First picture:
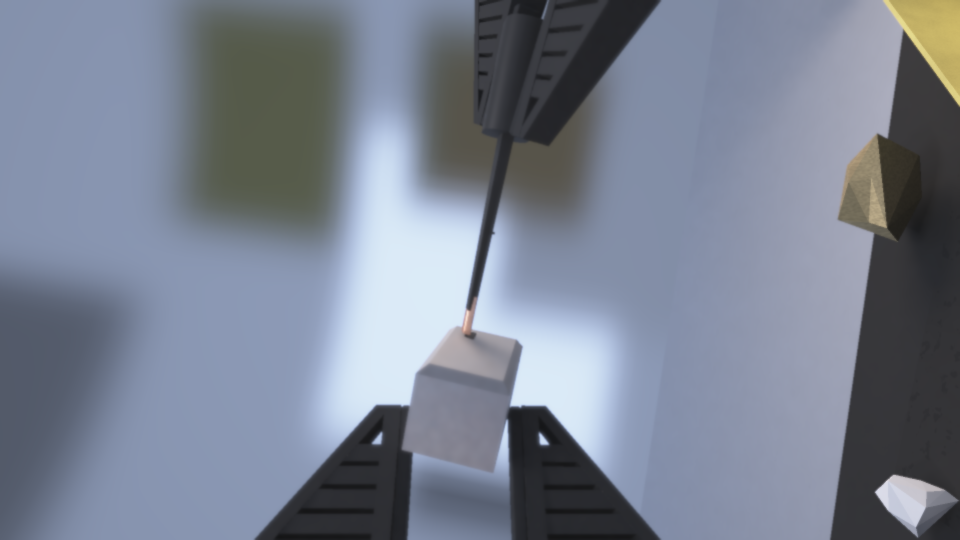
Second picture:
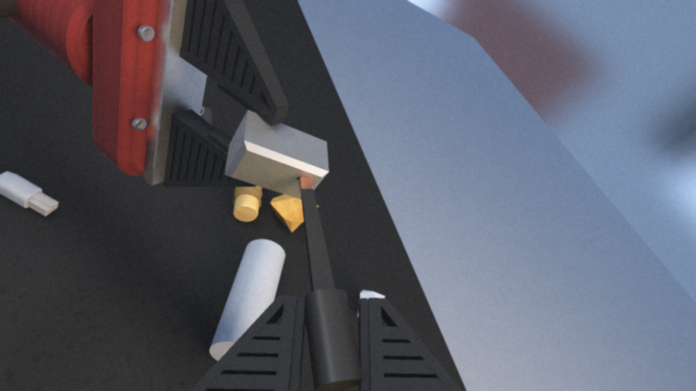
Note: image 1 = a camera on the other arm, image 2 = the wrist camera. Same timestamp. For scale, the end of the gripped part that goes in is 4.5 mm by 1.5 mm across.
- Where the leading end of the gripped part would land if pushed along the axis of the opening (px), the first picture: (465, 334)
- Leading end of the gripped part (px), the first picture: (465, 332)
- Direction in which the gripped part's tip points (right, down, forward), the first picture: [-0.20, 0.98, 0.07]
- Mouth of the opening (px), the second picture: (304, 179)
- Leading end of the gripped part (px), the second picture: (305, 178)

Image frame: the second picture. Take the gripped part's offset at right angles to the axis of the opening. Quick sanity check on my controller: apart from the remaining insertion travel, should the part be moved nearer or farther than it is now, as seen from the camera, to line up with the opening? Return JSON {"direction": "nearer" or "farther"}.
{"direction": "farther"}

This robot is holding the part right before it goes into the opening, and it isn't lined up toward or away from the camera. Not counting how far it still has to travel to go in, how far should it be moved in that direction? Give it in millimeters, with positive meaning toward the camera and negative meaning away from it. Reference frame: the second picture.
-1.1 mm

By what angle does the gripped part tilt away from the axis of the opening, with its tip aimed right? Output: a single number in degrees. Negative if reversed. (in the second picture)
-6

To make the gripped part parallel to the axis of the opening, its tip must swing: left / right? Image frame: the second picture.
Right

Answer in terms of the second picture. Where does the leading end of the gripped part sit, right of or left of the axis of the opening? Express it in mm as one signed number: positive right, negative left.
+0.3
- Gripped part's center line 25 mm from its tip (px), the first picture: (490, 213)

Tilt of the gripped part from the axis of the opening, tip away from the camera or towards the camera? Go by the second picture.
Towards

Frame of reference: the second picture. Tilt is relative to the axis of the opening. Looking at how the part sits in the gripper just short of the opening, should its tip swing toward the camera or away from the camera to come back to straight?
Its tip should swing 3° away from the camera.
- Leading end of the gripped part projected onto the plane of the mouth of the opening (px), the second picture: (305, 177)
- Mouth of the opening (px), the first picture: (470, 335)

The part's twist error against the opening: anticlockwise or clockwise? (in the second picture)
The twist error is anticlockwise.

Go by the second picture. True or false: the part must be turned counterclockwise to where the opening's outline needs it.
False
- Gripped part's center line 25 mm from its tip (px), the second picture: (315, 245)
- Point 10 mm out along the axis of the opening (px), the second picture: (304, 203)
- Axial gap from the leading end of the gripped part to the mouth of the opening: 0.4 mm
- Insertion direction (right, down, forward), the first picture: [-0.19, 0.96, 0.19]
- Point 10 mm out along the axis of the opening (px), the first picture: (479, 288)

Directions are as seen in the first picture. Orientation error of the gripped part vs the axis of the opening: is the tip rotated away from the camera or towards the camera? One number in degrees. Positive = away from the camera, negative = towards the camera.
-7

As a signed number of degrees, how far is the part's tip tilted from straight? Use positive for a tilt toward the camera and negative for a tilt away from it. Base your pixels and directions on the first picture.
+7°
